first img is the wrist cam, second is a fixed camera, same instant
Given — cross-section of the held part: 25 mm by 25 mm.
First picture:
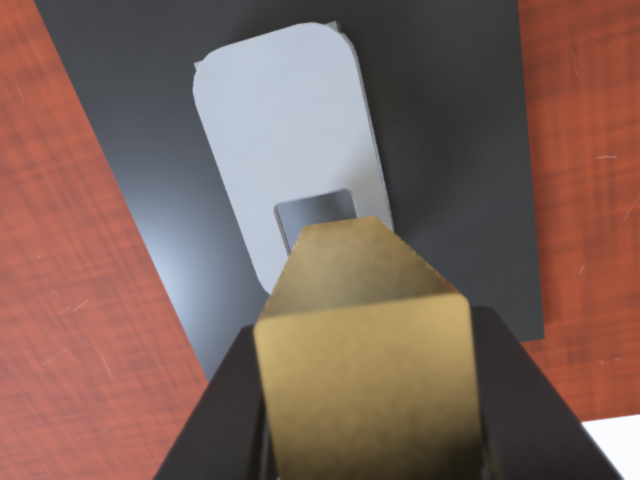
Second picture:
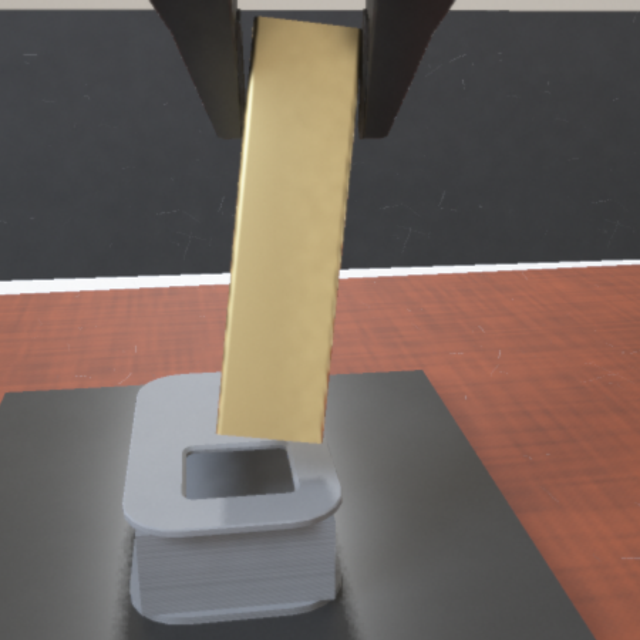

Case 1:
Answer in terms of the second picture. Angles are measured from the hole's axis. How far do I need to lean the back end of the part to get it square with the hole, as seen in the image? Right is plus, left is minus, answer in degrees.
-7°
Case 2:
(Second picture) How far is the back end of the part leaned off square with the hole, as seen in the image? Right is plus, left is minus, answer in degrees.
7°
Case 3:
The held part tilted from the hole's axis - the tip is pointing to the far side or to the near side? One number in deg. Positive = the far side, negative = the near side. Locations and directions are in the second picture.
-15
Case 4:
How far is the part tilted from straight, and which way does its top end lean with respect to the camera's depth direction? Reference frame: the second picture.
15 degrees, top end away from the camera
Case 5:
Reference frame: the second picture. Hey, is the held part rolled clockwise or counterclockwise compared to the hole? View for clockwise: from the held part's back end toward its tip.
Clockwise
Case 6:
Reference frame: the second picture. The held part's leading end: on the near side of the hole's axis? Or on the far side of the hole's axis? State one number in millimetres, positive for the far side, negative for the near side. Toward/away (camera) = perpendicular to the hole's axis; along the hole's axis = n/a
-4.8
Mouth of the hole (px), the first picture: [321, 233]
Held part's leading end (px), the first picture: [344, 258]
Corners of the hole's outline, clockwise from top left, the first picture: [274, 206], [349, 189], [366, 258], [295, 272]
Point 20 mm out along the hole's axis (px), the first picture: [315, 258]
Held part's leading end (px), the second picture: [269, 429]
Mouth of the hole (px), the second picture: [238, 468]
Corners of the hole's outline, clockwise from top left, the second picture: [186, 447], [285, 441], [296, 490], [185, 498]
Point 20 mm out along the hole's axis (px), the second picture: [236, 395]
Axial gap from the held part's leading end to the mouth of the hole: 12.8 mm
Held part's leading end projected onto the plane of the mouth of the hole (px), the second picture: [271, 475]
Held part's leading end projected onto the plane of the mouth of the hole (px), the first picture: [346, 241]
